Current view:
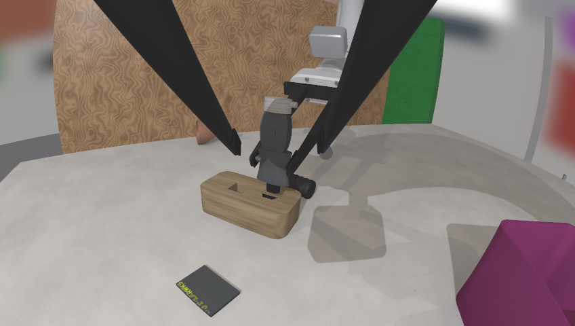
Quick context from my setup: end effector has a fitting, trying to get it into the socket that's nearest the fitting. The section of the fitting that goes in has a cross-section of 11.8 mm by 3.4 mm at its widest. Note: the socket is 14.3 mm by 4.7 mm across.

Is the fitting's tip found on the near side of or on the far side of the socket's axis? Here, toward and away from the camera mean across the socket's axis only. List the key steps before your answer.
Lower end at (271, 191), socket at (268, 196)
Gap along the axis ≈ 6.6 mm
Pushed straight in, it lands at (271, 199)
Its miss has a component of 2.3 px to the near side
Scale that way ≈ 0.65 px/mm
Offset = 2.3 / 0.65 = 3.5 mm
Answer: Near side
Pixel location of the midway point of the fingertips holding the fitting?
(269, 167)
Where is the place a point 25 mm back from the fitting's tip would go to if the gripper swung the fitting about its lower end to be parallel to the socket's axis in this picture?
(273, 161)
